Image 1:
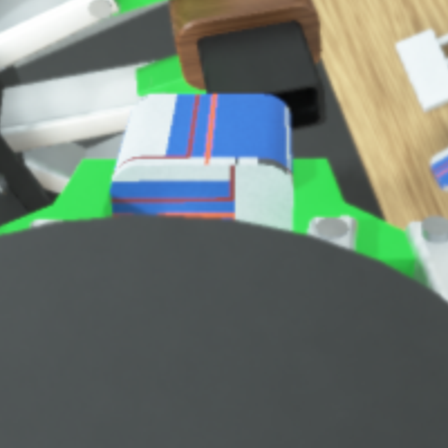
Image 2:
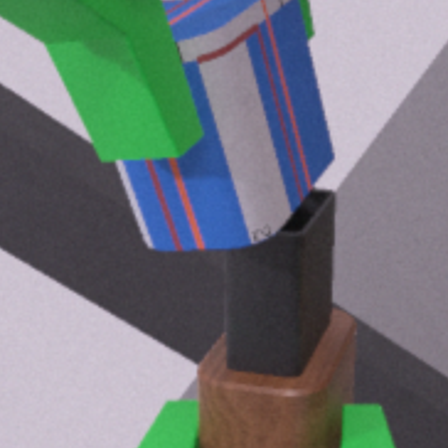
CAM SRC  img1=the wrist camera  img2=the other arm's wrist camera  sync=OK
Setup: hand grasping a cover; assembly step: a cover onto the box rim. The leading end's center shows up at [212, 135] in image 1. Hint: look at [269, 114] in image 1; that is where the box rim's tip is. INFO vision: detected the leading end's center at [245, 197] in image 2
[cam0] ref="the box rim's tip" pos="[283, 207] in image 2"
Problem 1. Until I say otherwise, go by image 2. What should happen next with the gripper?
Swing the cover's rear end 15 degrees right and 5 degrees to the far side, pivoting on its leading end. Roll it 7 degrees counterclockwise, as seen from its rear end. Shift the cover 5 mm right and 10 mm to the far side. Then guide it straight on.
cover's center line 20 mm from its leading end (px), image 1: [204, 200]
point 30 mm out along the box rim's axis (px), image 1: [303, 234]
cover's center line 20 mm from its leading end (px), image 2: [198, 34]
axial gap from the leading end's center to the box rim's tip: 5 mm
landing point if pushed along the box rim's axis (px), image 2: [246, 232]
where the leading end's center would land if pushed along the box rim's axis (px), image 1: [208, 119]
